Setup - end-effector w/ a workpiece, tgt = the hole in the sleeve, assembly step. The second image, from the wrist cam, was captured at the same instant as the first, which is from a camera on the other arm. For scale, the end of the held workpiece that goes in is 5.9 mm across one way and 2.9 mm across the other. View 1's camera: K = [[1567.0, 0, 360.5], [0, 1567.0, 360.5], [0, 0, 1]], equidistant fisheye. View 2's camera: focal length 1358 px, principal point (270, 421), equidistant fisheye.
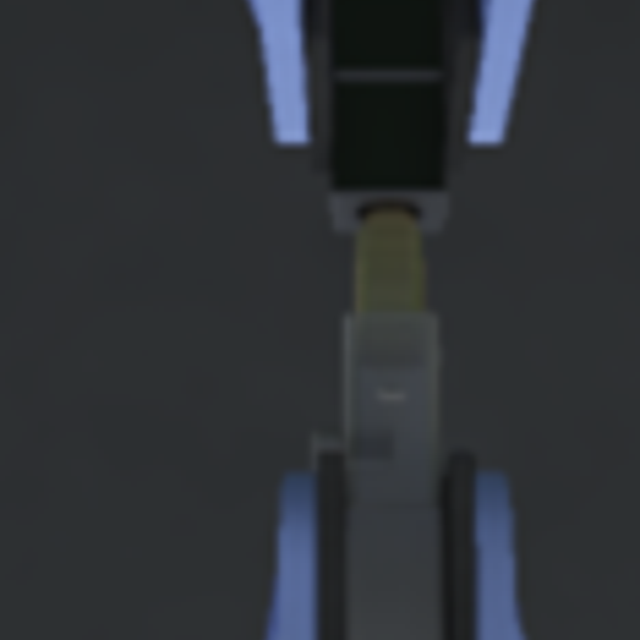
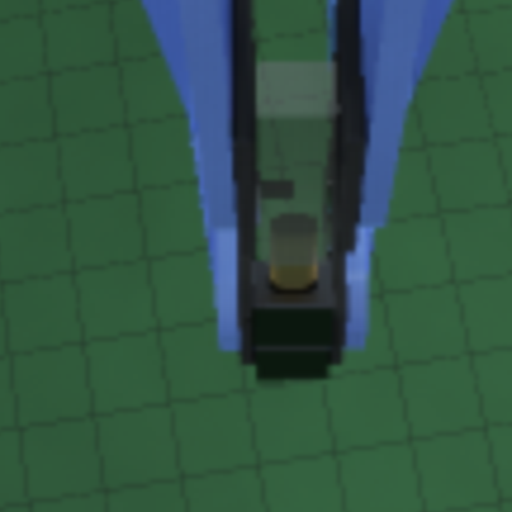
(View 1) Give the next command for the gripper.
It's lined up and straight, so guide it straight in.
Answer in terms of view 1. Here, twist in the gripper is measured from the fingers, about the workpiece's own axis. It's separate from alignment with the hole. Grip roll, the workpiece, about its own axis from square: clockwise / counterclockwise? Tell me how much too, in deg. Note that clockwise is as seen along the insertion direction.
Hard to tell from this view: probably between 14° clockwise and 14° counterclockwise. A closer look or another angle would help.
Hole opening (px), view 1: (388, 214)
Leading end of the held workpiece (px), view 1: (389, 216)
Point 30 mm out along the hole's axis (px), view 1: (391, 529)
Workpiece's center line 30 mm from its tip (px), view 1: (393, 531)
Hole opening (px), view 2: (292, 281)
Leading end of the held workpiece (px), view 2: (292, 281)
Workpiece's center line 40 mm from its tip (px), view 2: (296, 99)
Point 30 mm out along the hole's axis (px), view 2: (293, 153)
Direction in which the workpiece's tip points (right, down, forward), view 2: [0.01, 0.38, 0.93]
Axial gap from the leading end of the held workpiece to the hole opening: 0.2 mm
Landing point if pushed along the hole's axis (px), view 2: (292, 282)
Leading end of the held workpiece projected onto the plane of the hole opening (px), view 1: (389, 215)
